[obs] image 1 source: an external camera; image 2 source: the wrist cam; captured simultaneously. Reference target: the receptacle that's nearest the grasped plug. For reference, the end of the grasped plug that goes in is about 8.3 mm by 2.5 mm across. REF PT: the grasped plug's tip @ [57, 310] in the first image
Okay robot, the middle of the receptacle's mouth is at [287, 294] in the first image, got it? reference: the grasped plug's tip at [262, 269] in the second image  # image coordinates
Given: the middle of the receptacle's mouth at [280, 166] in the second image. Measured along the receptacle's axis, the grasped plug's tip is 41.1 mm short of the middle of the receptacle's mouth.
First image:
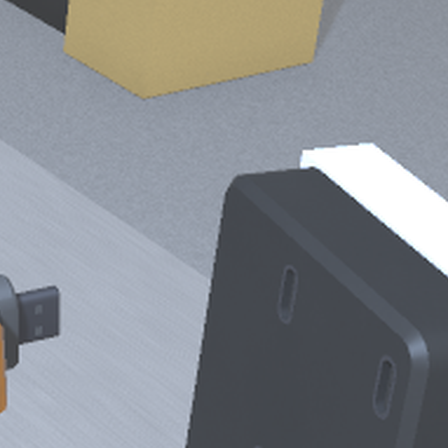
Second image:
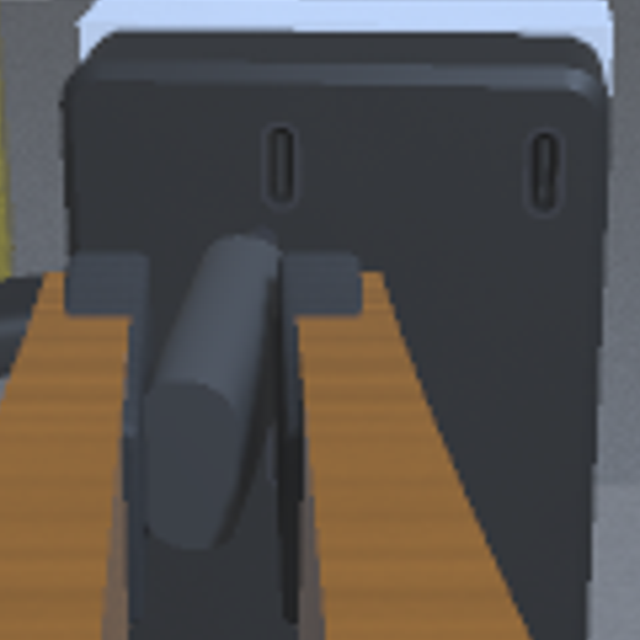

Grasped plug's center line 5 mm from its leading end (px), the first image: [24, 317]
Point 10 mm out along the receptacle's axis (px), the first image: [231, 302]
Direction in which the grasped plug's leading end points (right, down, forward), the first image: [0.93, -0.17, 0.32]
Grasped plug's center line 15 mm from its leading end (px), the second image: [226, 367]
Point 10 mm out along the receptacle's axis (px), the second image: [269, 198]
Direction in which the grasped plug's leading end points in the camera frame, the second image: [0.21, -0.44, 0.88]
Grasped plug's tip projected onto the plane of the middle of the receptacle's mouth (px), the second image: [311, 122]
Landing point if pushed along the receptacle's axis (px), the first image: [303, 276]
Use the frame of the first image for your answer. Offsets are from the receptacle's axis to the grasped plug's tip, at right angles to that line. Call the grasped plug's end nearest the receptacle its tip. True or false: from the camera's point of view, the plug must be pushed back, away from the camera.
True
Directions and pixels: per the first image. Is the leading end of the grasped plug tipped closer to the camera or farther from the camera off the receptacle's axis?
Closer
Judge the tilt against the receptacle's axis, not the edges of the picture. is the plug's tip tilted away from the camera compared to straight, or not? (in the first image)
no
